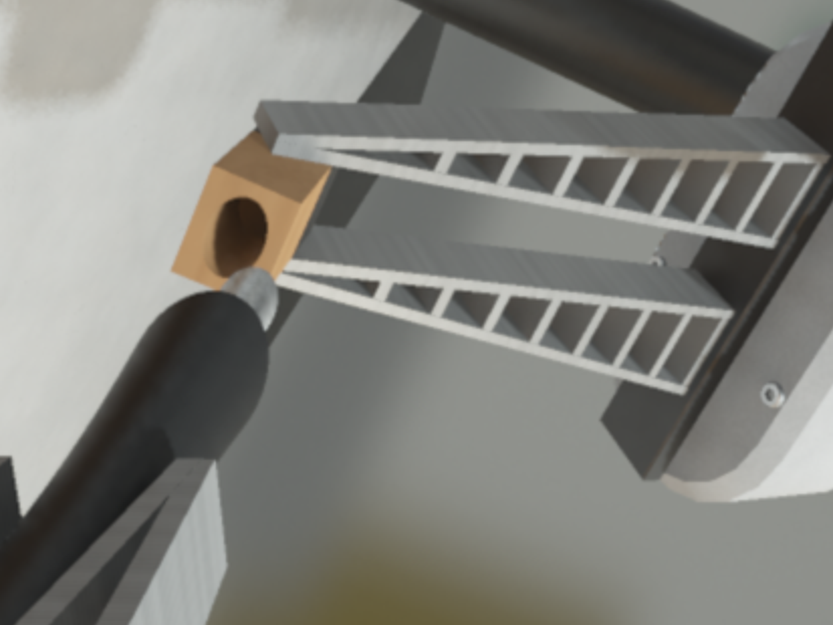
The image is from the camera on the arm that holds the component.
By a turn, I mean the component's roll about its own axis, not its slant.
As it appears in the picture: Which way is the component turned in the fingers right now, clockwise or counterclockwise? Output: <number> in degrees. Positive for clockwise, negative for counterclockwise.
29
